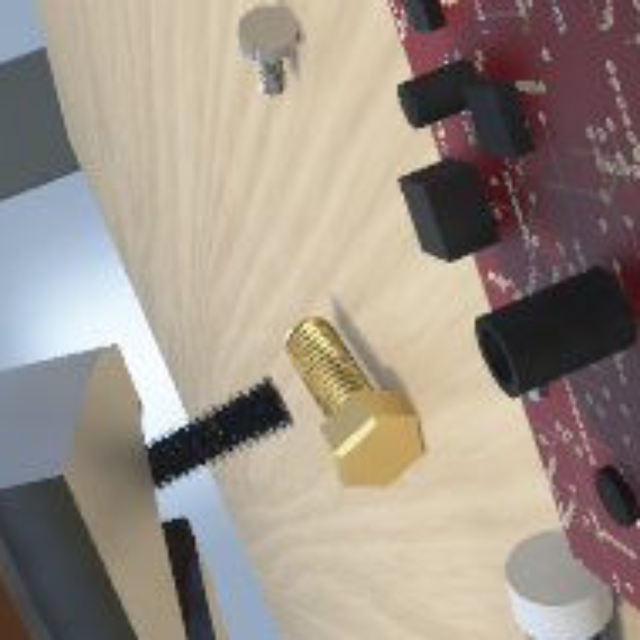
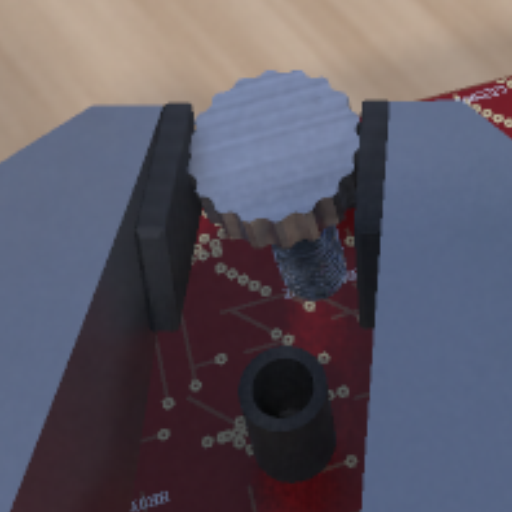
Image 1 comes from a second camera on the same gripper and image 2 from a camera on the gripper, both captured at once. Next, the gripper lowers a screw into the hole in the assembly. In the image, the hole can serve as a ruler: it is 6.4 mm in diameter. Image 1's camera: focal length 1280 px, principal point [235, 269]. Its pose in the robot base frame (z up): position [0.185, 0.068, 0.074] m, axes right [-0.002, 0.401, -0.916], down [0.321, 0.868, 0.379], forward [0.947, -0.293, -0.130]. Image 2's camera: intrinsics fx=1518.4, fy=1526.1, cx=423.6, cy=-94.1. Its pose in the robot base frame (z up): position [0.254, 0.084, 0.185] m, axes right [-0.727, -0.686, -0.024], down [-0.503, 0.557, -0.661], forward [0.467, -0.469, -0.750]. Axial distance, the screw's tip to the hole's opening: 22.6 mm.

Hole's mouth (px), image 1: [496, 357]
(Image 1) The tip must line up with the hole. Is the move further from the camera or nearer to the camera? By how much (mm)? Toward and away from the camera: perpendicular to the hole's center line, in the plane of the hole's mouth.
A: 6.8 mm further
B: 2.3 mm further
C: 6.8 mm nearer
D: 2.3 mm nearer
B
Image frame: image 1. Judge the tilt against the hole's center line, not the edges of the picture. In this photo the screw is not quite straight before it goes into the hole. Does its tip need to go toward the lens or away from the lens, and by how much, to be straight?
Away from the lens, 2.2°
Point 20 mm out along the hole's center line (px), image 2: [262, 295]
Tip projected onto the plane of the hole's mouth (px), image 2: [332, 378]
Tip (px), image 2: [315, 272]
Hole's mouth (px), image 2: [282, 387]
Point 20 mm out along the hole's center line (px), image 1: [320, 434]
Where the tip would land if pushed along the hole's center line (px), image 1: [483, 313]
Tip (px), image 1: [281, 400]
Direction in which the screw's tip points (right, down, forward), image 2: [0.10, 0.65, 0.75]
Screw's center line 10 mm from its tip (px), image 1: [191, 446]
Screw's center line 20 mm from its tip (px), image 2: [278, 157]
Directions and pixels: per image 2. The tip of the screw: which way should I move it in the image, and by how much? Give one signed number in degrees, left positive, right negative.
4.4°
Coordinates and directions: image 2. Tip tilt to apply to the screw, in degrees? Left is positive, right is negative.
+4.4°
